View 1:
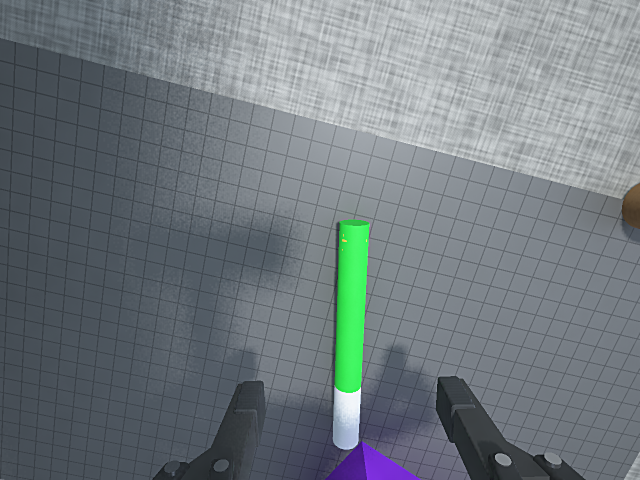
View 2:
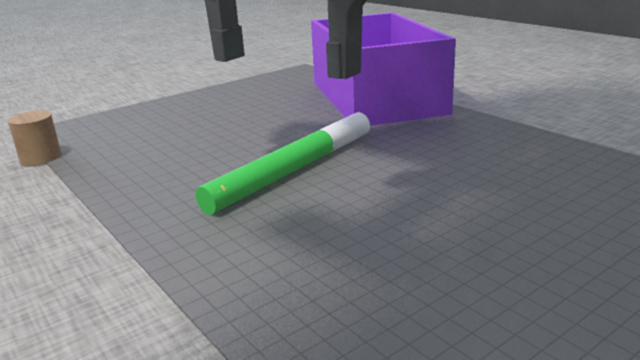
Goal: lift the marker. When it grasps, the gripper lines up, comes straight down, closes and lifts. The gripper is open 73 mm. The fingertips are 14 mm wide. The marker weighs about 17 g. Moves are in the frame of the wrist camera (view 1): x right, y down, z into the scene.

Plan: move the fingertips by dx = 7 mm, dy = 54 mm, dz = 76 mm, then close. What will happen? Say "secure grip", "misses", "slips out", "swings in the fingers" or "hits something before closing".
secure grip

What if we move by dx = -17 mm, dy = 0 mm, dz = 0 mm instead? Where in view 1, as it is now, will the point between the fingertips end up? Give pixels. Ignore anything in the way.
(310, 395)

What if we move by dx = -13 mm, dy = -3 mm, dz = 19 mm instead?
(320, 373)

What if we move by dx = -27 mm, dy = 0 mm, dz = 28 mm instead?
(293, 372)

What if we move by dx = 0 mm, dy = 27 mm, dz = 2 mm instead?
(350, 456)

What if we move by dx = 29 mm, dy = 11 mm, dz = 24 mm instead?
(406, 397)

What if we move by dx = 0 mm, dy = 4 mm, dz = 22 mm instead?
(346, 385)

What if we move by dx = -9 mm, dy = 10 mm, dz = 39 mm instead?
(328, 383)
